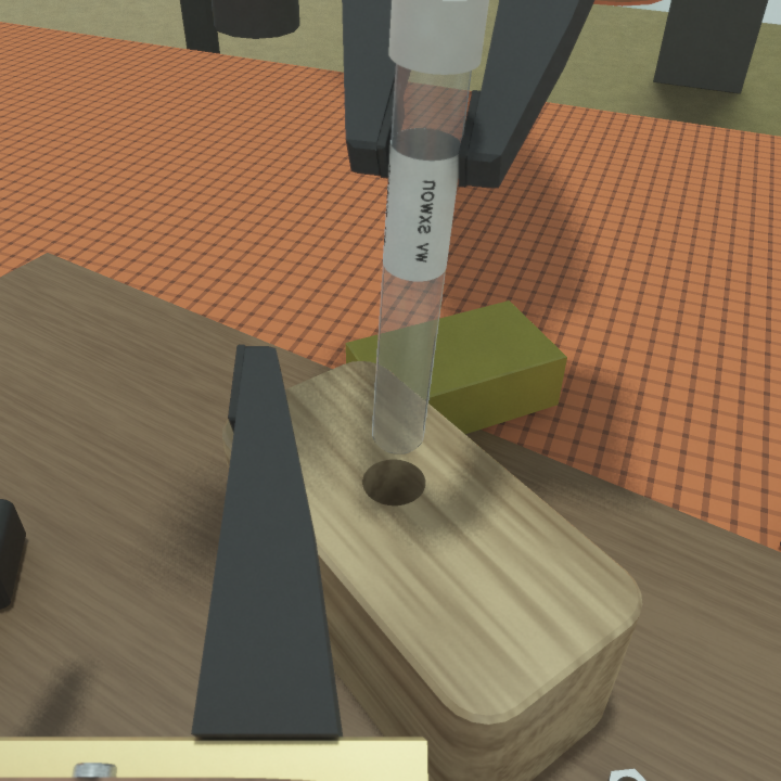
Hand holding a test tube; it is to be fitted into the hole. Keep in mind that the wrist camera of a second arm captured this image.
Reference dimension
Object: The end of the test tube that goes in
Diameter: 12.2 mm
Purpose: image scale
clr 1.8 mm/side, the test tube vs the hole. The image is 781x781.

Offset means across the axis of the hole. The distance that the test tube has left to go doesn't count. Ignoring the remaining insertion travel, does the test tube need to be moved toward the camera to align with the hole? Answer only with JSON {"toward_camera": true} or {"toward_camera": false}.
{"toward_camera": false}

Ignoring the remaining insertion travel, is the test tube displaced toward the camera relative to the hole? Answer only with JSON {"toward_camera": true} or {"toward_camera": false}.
{"toward_camera": true}

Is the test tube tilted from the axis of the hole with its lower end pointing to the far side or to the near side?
far side

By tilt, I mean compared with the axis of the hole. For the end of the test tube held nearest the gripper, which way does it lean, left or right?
right

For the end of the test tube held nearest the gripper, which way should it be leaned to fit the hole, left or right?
left

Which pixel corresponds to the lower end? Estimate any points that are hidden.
(397, 436)

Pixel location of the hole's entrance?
(394, 481)

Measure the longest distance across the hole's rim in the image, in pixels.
63

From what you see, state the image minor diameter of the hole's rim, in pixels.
46

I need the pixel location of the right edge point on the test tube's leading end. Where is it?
(421, 438)

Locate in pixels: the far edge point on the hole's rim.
(394, 459)

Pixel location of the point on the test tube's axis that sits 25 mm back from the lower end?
(405, 355)

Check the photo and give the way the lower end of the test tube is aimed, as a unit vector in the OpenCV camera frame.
[-0.07, 0.73, 0.68]

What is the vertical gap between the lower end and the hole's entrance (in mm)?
17.3

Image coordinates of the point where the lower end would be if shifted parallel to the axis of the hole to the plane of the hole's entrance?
(396, 487)
